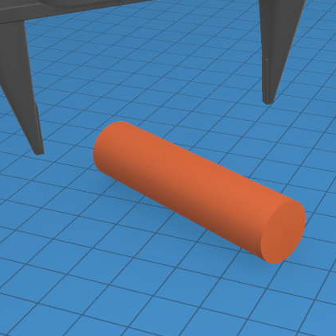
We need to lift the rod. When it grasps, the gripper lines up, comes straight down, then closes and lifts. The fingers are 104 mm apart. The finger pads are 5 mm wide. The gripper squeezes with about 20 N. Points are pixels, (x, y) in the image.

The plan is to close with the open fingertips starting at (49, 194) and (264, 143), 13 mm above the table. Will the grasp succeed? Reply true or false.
true
